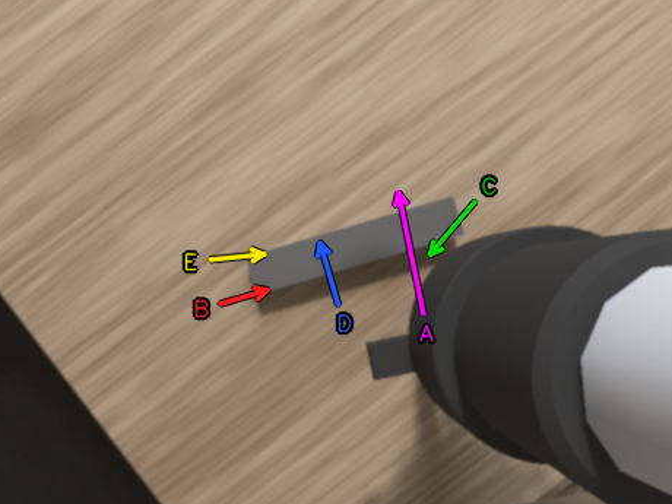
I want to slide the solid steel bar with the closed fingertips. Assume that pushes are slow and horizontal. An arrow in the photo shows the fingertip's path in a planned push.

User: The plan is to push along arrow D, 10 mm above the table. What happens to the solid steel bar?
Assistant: It slides, and turns clockwise by about 20° (seen from above).
